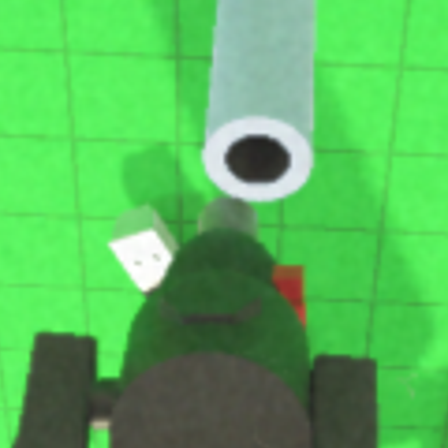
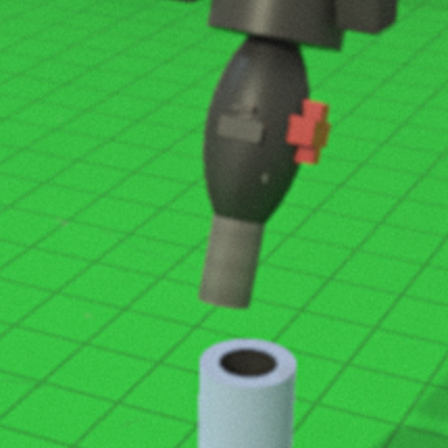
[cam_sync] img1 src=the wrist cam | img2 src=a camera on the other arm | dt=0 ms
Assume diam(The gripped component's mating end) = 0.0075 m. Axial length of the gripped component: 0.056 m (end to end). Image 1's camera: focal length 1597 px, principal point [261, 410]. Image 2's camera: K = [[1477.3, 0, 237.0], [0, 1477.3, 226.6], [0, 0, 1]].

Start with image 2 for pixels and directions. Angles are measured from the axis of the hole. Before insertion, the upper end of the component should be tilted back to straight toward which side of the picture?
Left
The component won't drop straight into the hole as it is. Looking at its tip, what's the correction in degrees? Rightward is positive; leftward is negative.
+9.1°
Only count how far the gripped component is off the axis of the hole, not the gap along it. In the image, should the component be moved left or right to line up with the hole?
Right
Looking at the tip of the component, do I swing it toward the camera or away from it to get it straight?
Away
